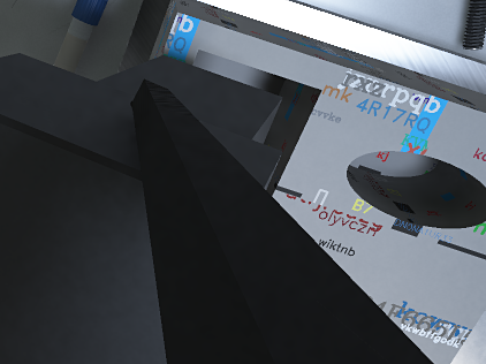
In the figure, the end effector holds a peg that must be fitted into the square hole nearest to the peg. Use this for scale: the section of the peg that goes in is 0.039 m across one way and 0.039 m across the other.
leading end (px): [199, 133]
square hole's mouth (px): [234, 128]
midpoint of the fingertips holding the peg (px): [72, 235]
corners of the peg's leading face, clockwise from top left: [163, 54], [282, 97], [235, 210], [125, 165]
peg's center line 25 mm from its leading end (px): [181, 150]
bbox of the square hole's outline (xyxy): [153, 49, 322, 203]
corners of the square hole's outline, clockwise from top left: [198, 49], [322, 90], [268, 203], [153, 164]
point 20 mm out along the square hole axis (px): [240, 145]
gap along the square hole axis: 19.7 mm
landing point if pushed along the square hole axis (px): [196, 117]

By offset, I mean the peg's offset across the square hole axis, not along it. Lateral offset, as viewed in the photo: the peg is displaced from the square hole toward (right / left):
Left

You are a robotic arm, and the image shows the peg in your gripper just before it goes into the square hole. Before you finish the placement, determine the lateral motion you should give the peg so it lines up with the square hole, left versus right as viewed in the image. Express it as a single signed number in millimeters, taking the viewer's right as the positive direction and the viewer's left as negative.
+11.3 mm

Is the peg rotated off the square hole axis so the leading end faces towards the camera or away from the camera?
away

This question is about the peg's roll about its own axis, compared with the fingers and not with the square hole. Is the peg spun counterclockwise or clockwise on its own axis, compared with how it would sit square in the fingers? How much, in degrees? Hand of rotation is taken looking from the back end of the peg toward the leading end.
9° counterclockwise

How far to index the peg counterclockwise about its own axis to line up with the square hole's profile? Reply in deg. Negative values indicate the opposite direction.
-1

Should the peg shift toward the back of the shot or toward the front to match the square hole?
Toward the back
